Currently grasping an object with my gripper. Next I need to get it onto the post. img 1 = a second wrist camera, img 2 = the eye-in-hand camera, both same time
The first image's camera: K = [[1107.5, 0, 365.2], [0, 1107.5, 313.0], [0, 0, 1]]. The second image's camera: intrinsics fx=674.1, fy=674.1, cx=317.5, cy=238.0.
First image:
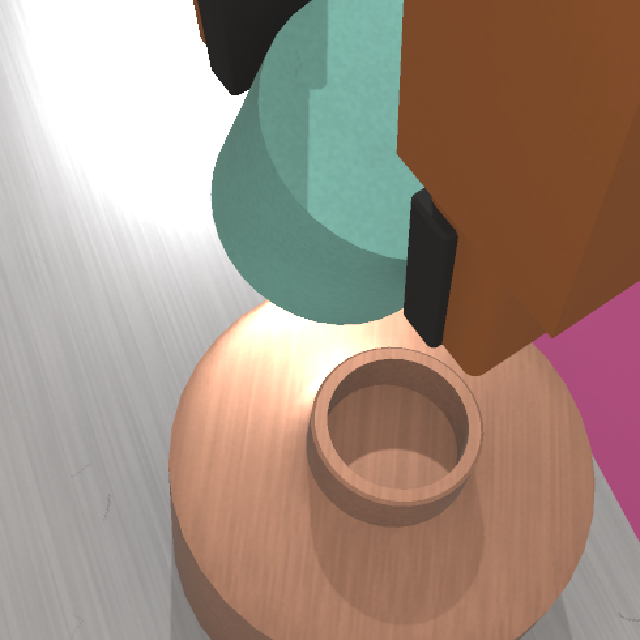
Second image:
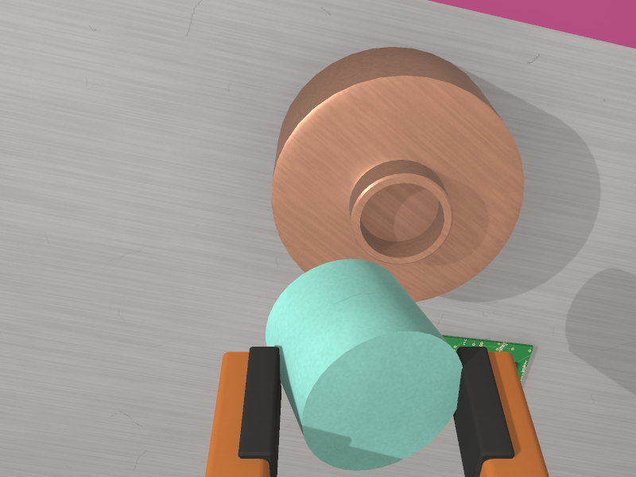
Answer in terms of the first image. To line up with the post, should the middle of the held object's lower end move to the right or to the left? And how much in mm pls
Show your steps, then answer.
Leading end at (333, 205), post at (398, 422)
Gap along the axis ≈ 42.0 mm
Pushed straight on, it lands at (308, 348)
Its miss has a component of 106.3 px to the left
Scale that way ≈ 5.85 px/mm
Offset = 106.3 / 5.85 = 18.2 mm
Answer: Right, 18.2 mm

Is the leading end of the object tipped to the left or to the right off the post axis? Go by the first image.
Left

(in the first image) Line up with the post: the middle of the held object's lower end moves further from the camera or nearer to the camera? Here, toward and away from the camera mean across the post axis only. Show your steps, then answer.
The first image: leading end at (333, 205), post at (398, 422)
The second image: leading end at (337, 323), post at (402, 221)
Let g be the gap along the axis, d the offset away from the first image's camera, and s the offset to the right in the first image
s ≈ -18.2 mm
In the first image it looks 25.4 mm out along the axis: 0.45 g + 0.89 d + 0.1 s = 25.4
In the second image it looks 20.0 mm out along the axis: 0.47 g - 0.79 d - 0.4 s = 20.0
Solving: g = 42.4 mm, d = 9.1 mm
Answer: Nearer

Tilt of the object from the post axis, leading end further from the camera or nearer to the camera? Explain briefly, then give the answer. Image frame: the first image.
Leading end at (333, 205)
20 mm back along its center line: (379, 149)
If it were straight, that would be at (350, 110)
The difference has a component of 24.3 px nearer to the camera
At about 6.15 px/mm, that's 24.3 / 6.15 = 4.0 mm
Its tail end leans asin(4.0 / 20) = 12° that way, so its leading end points further from the camera
Answer: Further
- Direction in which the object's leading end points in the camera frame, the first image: [-0.31, 0.26, 0.91]
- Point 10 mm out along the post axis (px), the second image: (406, 238)
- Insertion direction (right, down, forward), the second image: [0.00, -0.48, 0.88]
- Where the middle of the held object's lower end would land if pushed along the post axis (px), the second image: (333, 237)

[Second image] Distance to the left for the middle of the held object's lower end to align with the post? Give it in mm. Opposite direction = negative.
-20.2

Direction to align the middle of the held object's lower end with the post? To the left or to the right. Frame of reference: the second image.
Right
